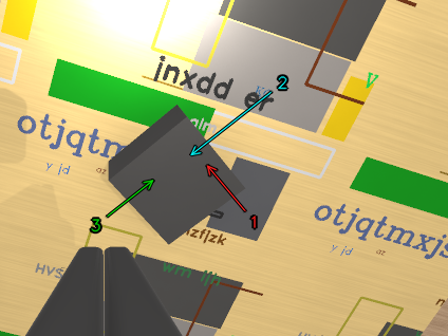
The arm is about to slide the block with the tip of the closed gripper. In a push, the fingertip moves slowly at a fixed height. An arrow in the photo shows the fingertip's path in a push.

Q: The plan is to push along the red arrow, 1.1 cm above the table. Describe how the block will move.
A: It slides, and turns counterclockwise by about 20° (seen from above).
